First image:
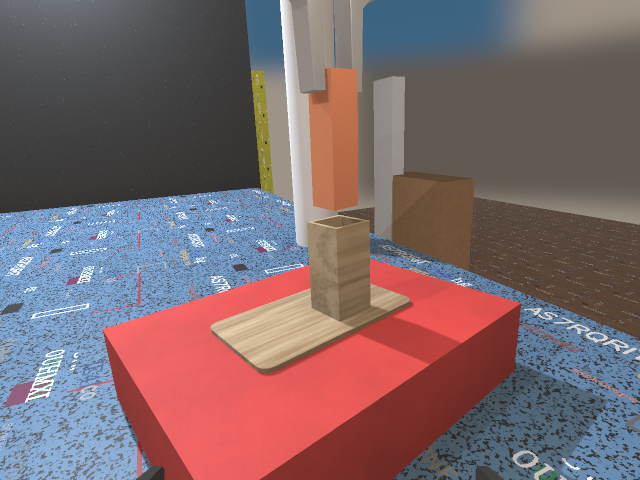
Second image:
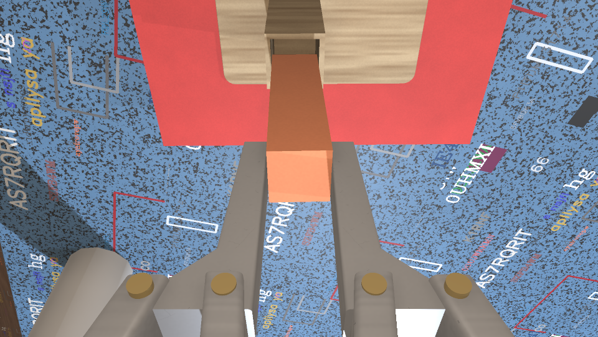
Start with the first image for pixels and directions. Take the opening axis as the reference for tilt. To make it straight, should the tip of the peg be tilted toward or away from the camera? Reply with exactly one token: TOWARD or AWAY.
TOWARD
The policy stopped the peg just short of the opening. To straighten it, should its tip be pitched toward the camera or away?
Its tip should be pitched toward the camera.
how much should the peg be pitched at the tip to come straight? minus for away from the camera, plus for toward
+2°
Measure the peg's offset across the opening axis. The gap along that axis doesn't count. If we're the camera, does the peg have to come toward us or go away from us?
toward us
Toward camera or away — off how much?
1 mm away from the camera.
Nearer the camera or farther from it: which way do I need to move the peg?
Nearer the camera.
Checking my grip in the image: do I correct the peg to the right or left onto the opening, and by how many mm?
Right, 1 mm
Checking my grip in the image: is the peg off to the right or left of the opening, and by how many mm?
Left, 1 mm
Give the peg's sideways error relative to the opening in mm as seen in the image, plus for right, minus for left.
-1 mm
